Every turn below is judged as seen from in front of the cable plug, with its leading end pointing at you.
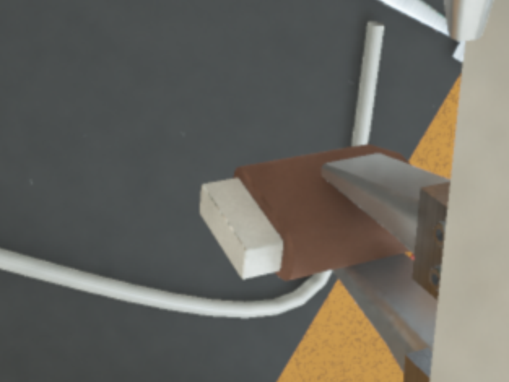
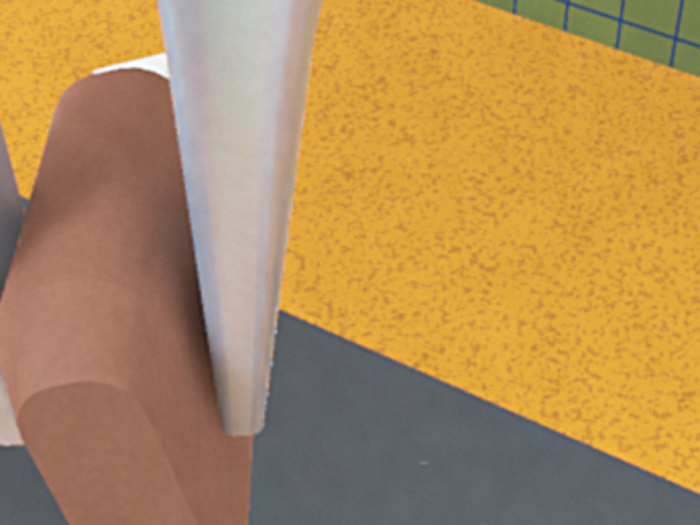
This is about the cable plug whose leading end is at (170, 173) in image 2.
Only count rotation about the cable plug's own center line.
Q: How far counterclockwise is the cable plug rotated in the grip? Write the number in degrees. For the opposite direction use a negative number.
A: -11
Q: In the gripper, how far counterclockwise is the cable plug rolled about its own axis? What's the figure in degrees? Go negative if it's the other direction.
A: -11
